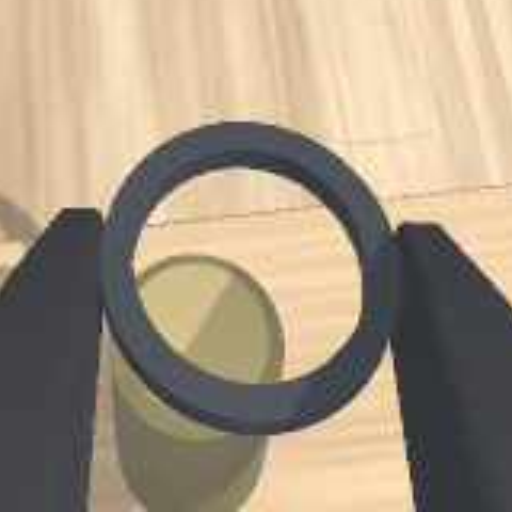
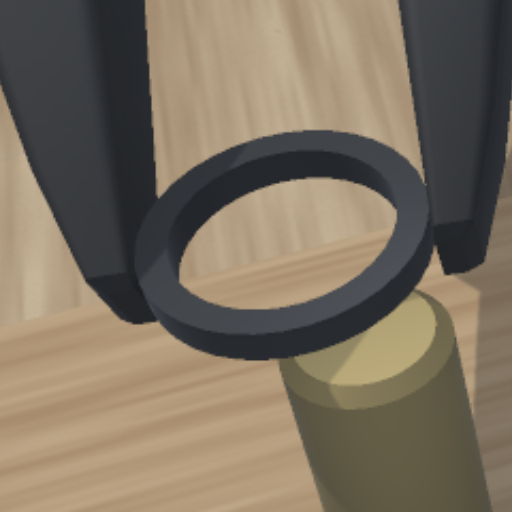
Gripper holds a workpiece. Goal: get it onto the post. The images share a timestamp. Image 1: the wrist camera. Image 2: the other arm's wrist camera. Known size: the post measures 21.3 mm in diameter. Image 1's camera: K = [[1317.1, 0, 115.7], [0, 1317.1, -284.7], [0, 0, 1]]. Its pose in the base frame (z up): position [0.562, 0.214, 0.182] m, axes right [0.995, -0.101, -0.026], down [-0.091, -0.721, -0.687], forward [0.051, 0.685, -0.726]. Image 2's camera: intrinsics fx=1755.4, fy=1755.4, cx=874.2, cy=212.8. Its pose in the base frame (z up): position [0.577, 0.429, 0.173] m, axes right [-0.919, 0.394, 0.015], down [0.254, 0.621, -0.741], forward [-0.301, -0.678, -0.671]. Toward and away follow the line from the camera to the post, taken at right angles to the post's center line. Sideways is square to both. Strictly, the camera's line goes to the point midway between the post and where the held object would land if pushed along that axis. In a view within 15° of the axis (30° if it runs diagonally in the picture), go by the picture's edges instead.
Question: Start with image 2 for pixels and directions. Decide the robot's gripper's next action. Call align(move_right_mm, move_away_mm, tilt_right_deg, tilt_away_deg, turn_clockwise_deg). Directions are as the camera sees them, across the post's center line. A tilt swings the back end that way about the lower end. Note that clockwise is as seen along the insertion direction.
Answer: align(5.5, 0.6, 2, 2, 0)
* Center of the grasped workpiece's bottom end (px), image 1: (246, 276)
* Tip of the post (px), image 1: (196, 336)
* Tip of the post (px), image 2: (364, 333)
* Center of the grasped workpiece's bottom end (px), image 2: (293, 254)
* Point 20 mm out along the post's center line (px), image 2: (333, 212)
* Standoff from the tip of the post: 15.8 mm
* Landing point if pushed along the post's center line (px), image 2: (319, 348)
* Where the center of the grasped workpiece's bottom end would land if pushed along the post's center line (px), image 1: (240, 326)
